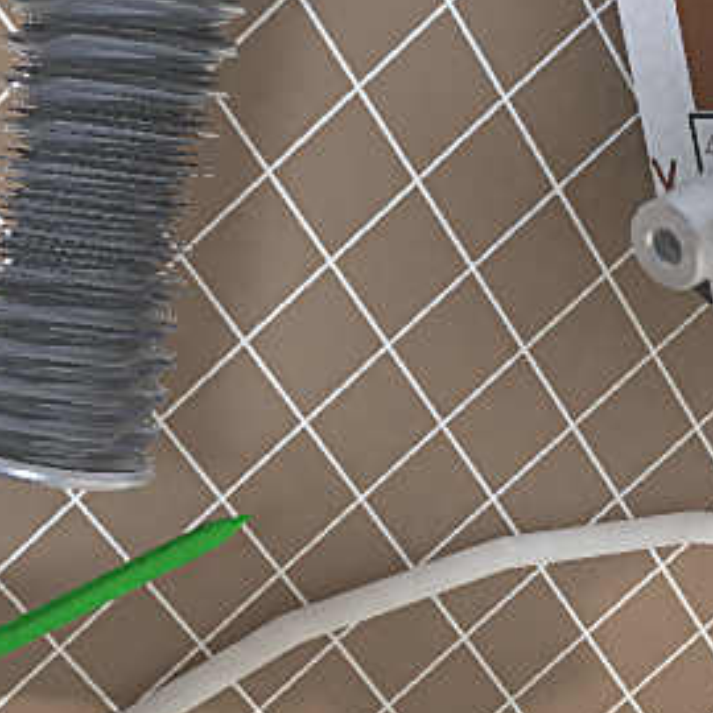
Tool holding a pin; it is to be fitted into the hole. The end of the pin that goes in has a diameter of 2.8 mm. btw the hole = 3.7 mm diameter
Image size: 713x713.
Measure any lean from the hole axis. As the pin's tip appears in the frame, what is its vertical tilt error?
Tip tilted down

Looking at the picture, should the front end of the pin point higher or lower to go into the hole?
higher

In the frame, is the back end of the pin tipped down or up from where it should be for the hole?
up

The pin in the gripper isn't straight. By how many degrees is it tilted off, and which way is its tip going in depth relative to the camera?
2°, tip away from the camera

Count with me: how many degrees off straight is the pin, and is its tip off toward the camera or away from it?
2 degrees, away from the camera.

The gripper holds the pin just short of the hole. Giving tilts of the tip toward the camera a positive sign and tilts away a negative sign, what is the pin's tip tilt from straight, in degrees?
-2°

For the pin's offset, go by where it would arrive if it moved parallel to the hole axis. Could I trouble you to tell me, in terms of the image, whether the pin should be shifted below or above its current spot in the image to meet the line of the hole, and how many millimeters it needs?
Above, 3.7 mm

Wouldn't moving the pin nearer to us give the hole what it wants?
Yes

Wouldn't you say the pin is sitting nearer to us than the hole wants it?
No
